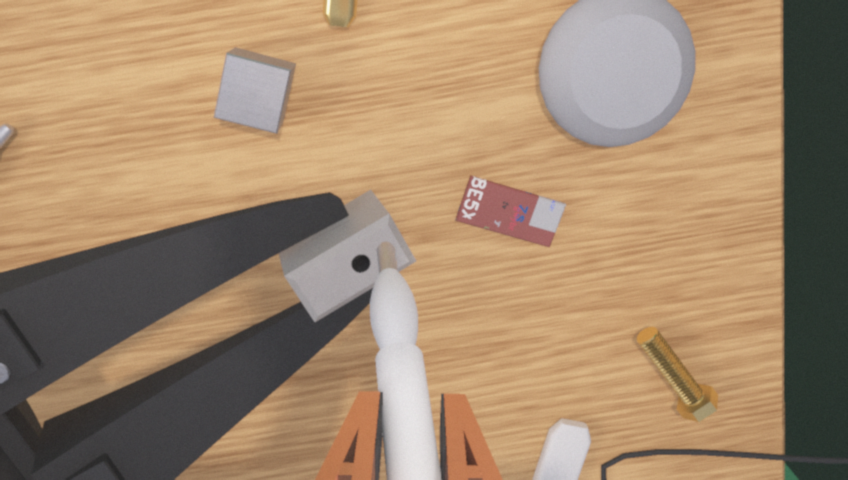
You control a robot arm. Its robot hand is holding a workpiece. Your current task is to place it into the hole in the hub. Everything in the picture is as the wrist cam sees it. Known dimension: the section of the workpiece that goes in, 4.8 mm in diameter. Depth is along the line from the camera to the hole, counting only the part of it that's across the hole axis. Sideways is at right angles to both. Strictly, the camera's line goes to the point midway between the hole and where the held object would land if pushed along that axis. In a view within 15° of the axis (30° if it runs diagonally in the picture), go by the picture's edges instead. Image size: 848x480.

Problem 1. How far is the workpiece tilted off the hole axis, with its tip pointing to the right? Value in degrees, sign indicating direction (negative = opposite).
+16.0

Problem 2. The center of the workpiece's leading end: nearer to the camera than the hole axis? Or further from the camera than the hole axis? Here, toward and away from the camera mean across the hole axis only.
Nearer

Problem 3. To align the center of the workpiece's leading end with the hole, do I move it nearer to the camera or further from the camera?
Further

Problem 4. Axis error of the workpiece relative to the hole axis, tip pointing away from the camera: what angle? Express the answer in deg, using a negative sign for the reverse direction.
-16.8

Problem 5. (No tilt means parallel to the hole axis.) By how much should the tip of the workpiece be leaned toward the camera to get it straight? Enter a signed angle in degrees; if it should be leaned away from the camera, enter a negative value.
-16.8°
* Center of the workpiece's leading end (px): (385, 246)
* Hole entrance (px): (360, 263)
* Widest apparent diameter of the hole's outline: 20 px
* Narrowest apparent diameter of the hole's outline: 18 px
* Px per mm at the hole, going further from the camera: 3.4
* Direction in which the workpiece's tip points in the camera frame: [-0.11, -0.64, 0.76]
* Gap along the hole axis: 11.8 mm
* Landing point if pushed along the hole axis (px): (376, 233)
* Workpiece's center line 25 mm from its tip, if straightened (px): (408, 281)
